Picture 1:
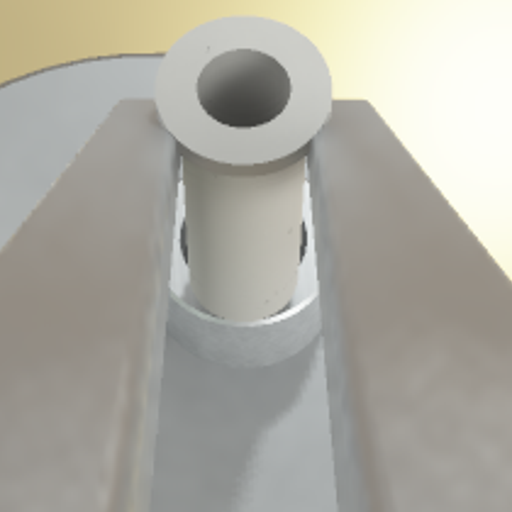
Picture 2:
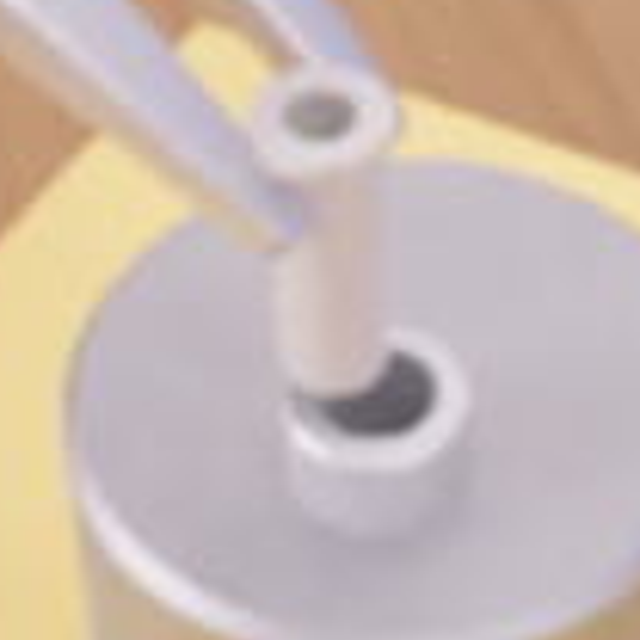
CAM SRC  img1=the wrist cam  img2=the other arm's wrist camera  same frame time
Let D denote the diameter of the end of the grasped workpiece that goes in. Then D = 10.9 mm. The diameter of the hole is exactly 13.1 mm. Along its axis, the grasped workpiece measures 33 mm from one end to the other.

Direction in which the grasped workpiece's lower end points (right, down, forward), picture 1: [0.00, 0.54, 0.84]
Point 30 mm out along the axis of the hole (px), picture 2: (366, 180)
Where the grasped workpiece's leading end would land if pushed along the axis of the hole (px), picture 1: (243, 283)
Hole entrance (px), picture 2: (377, 392)
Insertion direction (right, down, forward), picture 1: [0.00, 0.54, 0.84]

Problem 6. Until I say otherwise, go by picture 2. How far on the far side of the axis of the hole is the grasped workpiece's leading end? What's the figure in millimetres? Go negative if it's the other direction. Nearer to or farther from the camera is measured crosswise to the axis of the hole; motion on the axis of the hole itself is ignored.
3

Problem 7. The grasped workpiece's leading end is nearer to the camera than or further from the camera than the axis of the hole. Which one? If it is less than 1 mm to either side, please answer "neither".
Further
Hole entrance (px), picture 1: (243, 237)
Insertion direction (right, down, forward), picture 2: [0.03, 0.82, 0.57]
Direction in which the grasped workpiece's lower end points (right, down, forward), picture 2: [0.03, 0.82, 0.57]
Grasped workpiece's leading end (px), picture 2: (334, 356)
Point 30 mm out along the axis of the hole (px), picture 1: (243, 75)
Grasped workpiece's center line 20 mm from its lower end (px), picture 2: (326, 216)
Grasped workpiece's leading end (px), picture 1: (243, 272)

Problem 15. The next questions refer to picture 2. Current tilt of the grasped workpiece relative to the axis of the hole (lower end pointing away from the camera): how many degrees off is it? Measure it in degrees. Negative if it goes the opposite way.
0
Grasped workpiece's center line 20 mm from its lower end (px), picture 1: (243, 170)
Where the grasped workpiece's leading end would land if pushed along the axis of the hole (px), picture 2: (335, 373)

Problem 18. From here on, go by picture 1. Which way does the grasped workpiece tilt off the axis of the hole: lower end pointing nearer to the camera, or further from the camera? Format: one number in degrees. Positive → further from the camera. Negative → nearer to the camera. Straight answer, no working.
0
